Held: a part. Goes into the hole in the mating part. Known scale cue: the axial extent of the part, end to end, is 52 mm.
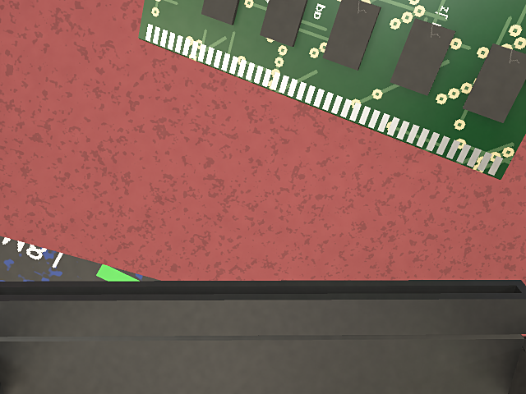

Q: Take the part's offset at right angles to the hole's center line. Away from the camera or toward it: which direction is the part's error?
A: Away from the camera.
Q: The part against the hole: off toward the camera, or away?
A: away
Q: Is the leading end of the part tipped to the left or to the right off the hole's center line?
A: left
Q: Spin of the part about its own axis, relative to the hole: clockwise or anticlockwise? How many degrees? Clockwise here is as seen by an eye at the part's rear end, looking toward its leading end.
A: clockwise, 24°
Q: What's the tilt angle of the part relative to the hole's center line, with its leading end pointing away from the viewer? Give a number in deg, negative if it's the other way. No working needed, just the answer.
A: -1
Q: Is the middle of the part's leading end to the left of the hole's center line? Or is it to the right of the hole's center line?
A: right
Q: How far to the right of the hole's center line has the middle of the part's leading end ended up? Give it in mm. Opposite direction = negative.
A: 7.1
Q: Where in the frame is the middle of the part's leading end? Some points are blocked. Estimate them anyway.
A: (302, 101)
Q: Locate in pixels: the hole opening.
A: (258, 290)
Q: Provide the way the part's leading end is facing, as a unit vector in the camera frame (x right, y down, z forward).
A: [-0.28, 0.87, 0.41]
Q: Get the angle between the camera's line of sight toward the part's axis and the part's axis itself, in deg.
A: 77°
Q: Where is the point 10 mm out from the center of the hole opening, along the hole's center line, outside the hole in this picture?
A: (258, 235)
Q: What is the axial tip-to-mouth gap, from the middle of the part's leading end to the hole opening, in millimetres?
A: 20.3 mm
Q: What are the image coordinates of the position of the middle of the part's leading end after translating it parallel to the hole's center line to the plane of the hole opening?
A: (298, 189)
